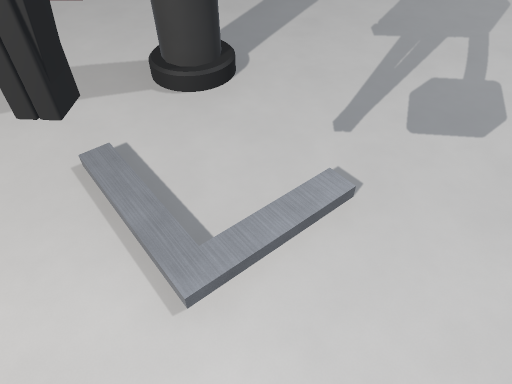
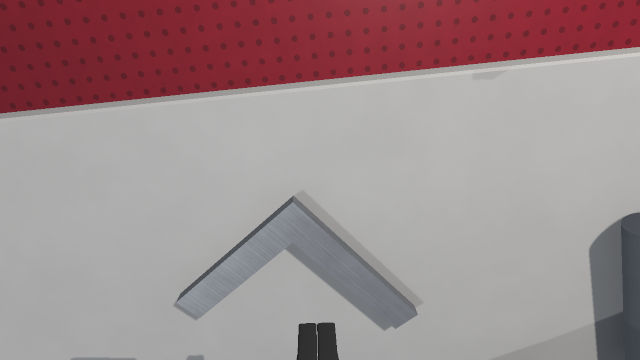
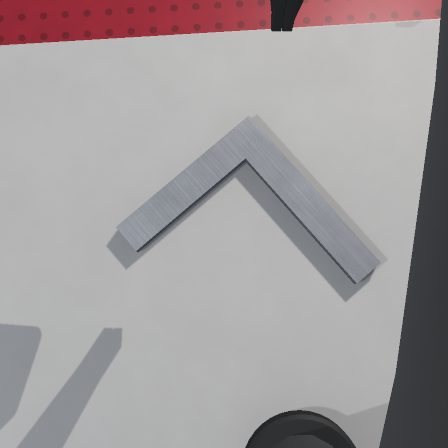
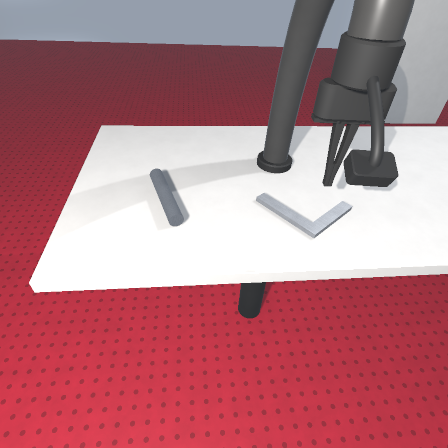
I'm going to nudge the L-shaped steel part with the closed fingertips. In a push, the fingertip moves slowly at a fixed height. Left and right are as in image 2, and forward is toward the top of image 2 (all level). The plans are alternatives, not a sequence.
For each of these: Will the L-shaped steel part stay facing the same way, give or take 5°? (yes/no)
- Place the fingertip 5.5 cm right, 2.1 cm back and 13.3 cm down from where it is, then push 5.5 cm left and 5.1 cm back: yes
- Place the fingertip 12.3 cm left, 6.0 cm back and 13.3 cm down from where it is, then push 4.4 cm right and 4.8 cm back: no
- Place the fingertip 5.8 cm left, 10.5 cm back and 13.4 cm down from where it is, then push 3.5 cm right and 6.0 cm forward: no
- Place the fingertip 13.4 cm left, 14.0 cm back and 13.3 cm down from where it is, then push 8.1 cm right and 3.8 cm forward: yes
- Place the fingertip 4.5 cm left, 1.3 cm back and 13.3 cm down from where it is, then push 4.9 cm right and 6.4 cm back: no
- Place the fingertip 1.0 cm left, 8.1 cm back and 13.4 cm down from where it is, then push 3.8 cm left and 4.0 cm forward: yes
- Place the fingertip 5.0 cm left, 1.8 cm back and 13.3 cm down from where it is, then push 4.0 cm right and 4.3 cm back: no
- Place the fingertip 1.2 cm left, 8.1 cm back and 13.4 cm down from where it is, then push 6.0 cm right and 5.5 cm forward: yes
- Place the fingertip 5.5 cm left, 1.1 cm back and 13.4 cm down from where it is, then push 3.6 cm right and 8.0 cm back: no
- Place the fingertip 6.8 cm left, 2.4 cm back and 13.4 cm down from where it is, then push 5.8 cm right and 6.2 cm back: yes
